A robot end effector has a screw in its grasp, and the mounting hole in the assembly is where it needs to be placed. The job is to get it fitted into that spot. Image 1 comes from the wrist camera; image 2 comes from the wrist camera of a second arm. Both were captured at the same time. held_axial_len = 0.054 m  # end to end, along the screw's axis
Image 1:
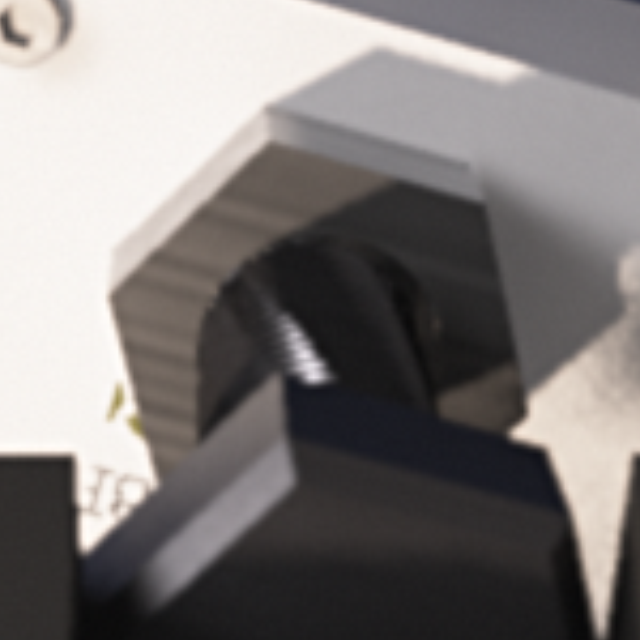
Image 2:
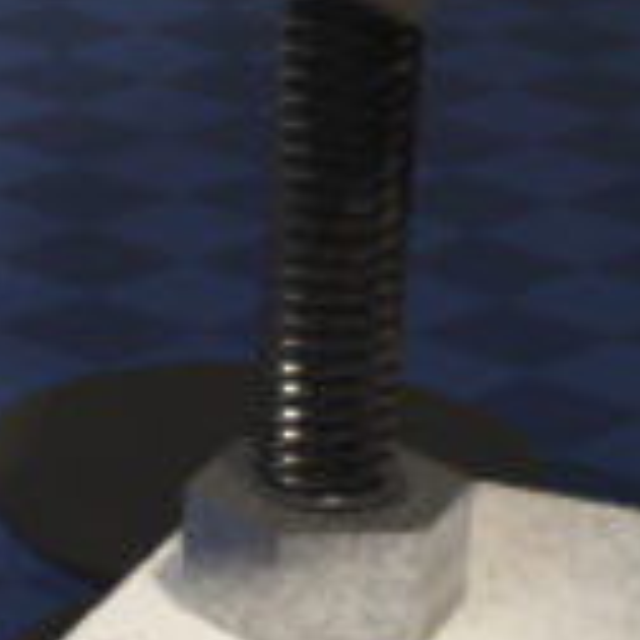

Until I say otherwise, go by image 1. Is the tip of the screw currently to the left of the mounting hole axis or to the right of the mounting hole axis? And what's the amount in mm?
0.7 mm left

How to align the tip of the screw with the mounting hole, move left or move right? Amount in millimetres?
0.7 mm right

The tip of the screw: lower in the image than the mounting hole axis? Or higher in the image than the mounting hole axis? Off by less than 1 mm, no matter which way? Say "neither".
neither

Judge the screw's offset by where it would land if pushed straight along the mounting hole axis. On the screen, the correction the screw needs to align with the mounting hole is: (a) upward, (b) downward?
(b) downward
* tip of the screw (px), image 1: x=307, y=344
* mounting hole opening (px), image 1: x=319, y=356
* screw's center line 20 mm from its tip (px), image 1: x=320, y=451
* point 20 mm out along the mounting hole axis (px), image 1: x=334, y=464
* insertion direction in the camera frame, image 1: [0.00, -0.38, 0.92]
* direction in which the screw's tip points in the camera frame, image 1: [0.00, -0.38, 0.92]
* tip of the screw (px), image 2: x=322, y=484
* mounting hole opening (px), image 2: x=331, y=483
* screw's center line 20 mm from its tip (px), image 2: x=336, y=247
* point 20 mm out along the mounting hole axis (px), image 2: x=345, y=247
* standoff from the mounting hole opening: 0.1 mm
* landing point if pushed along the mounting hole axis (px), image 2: x=322, y=485
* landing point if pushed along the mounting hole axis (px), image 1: x=307, y=343
